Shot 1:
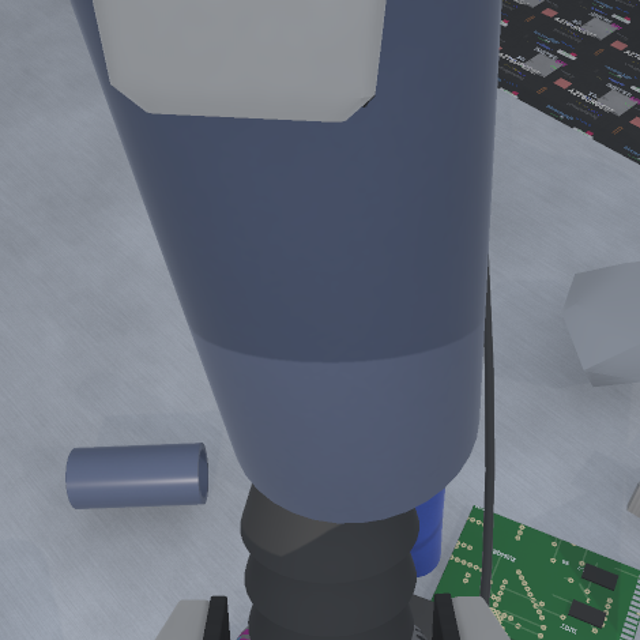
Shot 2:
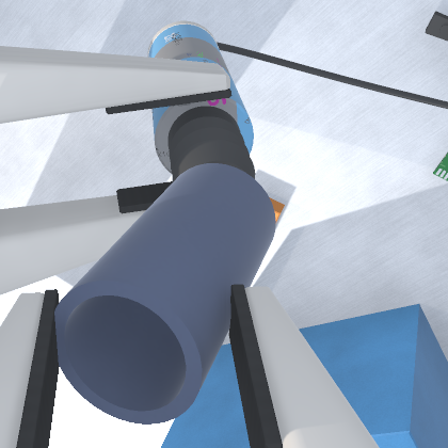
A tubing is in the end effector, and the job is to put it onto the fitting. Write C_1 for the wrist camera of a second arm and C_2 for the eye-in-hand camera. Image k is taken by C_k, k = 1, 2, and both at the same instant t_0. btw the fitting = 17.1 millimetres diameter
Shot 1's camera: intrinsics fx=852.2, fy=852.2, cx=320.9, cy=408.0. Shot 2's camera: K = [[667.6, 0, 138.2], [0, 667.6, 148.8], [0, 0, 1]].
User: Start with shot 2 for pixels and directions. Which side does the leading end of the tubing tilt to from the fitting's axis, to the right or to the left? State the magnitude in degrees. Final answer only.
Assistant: right, 21 deg
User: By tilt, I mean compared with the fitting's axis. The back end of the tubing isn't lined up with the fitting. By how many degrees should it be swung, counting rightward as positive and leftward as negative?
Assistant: +21°
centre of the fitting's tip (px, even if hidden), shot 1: (328, 469)
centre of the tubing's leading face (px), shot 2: (219, 216)
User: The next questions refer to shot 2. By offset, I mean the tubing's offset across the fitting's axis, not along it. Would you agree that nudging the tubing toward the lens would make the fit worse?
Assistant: No
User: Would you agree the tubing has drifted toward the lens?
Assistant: No
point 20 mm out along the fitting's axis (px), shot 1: (326, 262)
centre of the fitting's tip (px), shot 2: (217, 191)
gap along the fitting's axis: 6 mm
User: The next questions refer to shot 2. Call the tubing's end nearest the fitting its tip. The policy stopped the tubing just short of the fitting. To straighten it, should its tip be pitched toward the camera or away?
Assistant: Its tip should be pitched toward the camera.
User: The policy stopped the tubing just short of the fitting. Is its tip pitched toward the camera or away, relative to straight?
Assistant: Its tip is pitched away from the camera.
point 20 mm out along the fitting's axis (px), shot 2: (230, 245)
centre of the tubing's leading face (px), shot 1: (353, 415)
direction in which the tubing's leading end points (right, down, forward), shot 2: [0.38, -0.31, 0.87]
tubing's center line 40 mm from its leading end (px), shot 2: (138, 332)
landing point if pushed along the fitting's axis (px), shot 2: (215, 201)
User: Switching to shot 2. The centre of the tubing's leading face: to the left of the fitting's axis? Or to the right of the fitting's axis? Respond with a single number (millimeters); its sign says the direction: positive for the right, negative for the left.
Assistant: -1
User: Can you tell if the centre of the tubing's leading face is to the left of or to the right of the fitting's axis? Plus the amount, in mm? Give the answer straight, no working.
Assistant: left, 1 mm
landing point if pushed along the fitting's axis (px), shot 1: (353, 471)
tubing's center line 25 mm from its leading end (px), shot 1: (319, 187)
